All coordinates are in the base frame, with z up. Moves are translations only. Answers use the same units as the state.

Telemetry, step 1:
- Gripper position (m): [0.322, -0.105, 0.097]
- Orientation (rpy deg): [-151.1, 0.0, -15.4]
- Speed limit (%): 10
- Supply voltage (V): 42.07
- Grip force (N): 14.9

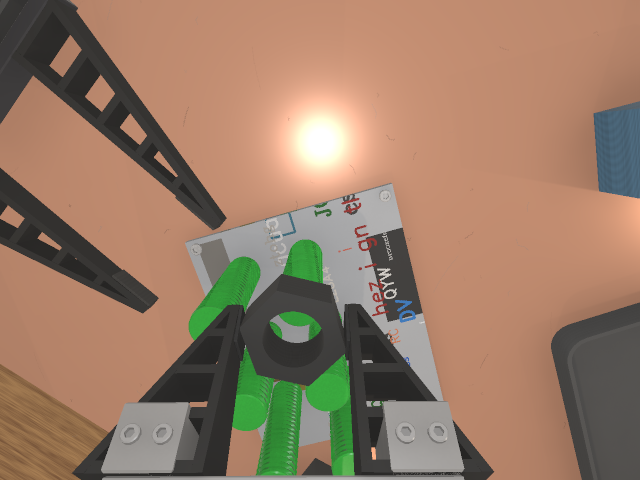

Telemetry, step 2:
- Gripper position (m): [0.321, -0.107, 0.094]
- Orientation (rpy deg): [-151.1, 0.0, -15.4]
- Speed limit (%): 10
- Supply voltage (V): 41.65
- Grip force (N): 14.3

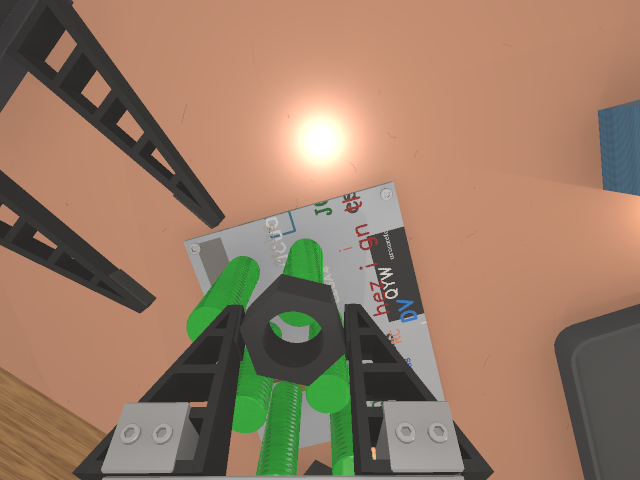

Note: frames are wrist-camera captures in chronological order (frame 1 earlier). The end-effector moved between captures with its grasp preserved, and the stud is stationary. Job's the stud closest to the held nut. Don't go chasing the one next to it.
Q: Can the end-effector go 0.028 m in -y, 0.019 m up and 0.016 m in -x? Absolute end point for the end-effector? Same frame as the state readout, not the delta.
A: [0.305, -0.135, 0.113]

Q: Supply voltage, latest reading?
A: 41.65 V
